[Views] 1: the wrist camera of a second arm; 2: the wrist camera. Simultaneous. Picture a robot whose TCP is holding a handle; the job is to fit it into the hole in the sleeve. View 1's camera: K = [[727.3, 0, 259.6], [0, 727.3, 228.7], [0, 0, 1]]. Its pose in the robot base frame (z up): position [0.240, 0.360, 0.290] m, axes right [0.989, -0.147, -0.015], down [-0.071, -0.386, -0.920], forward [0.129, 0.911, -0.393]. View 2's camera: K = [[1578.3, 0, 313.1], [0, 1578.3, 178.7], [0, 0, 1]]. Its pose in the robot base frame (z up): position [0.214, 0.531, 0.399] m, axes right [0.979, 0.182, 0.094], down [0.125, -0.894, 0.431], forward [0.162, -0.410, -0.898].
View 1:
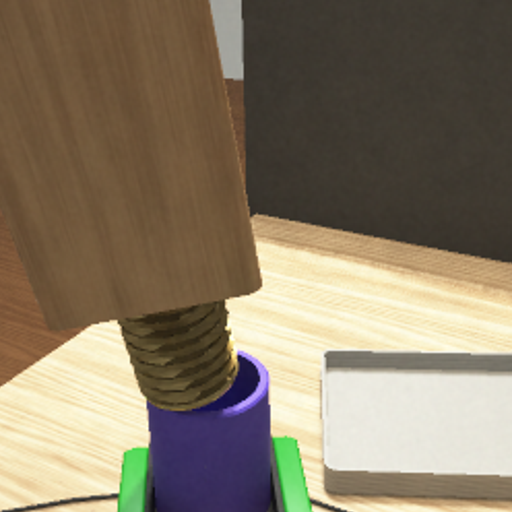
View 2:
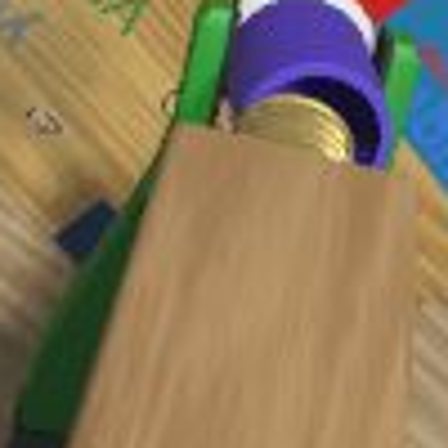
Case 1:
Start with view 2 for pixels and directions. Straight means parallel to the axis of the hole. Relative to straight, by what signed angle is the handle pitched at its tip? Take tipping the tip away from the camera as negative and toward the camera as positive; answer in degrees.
+3°
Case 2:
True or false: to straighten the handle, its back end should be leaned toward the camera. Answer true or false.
true
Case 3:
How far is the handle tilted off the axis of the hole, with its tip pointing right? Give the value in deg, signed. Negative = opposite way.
11
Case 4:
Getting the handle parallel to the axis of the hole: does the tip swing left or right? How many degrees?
left, 11°
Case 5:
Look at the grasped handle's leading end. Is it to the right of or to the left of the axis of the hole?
left
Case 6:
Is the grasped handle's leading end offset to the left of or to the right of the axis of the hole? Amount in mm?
left, 3 mm
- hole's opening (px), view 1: x=207, y=378
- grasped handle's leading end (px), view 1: x=189, y=375
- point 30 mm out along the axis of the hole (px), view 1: x=198, y=200
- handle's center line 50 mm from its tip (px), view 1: x=104, y=66
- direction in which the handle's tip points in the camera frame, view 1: [0.15, 0.84, 0.52]
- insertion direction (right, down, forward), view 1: [0.02, 0.92, 0.40]
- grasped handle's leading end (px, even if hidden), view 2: x=291, y=148
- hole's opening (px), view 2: x=314, y=138
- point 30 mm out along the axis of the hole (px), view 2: x=340, y=256
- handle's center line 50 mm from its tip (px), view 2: x=239, y=412
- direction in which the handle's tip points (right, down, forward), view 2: [0.09, -0.52, 0.85]
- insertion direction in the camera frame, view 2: [-0.09, -0.44, 0.90]
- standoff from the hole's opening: 2 mm
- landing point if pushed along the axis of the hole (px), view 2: x=290, y=143
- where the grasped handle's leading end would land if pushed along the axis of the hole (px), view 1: x=190, y=384
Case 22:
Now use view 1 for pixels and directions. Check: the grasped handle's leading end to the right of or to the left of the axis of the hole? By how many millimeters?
left, 3 mm
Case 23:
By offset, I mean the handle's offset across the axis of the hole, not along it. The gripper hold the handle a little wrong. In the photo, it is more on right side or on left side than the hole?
Left side
